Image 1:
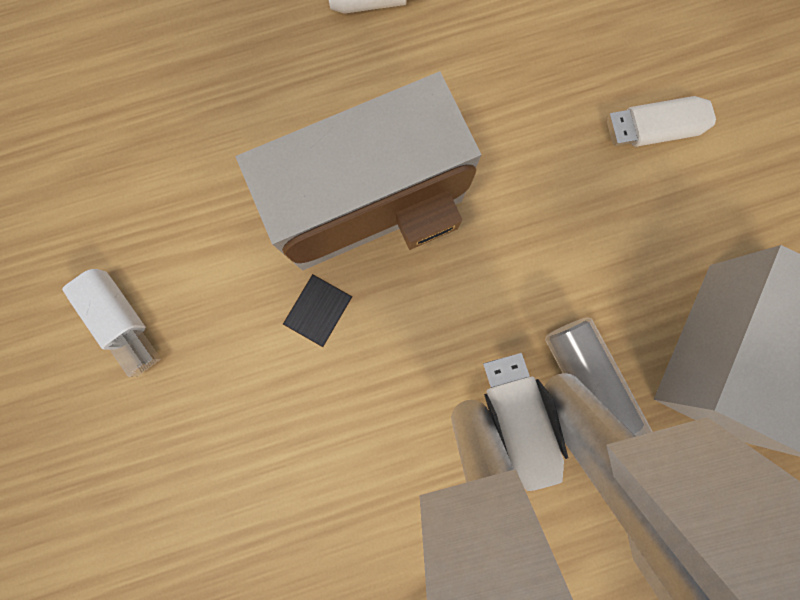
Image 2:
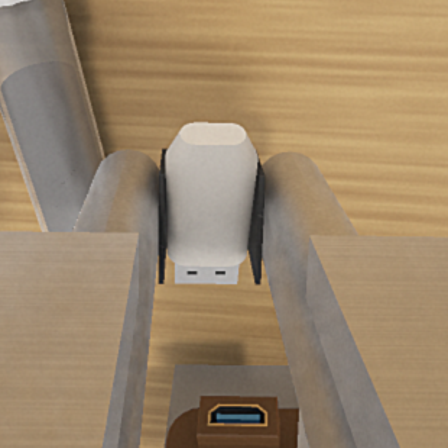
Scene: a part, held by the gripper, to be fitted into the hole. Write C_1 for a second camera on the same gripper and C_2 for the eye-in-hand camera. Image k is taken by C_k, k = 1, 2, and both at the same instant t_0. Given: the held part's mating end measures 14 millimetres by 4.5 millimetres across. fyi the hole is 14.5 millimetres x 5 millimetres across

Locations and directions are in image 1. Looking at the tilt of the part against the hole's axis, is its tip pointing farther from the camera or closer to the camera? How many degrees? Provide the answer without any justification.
Farther, 11°

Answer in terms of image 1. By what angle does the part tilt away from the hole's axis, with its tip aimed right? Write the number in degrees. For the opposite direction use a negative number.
+7

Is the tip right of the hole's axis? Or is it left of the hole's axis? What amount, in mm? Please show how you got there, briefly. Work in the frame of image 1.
Tip at (501, 358), hole at (435, 235)
Gap along the axis ≈ 51.0 mm
Pushed straight in, it lands at (442, 232)
Its miss has a component of 7.8 px right
Scale that way ≈ 2.7 px/mm
Offset = 7.8 / 2.7 = 2.9 mm
So: Right, 2.9 mm

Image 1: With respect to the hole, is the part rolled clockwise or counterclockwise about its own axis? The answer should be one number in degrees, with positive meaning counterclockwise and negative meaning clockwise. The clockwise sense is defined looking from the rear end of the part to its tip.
+5
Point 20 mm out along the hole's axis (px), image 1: (457, 284)
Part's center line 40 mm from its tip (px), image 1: (540, 473)
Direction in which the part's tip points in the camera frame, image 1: [-0.26, -0.92, 0.28]
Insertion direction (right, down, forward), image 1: [-0.41, -0.91, 0.12]
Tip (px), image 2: (205, 275)
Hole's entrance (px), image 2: (237, 415)
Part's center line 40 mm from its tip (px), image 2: (212, 149)
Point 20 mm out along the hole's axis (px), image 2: (230, 365)
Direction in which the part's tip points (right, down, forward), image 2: [-0.02, 0.77, 0.63]
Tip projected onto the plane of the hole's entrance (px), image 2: (226, 415)
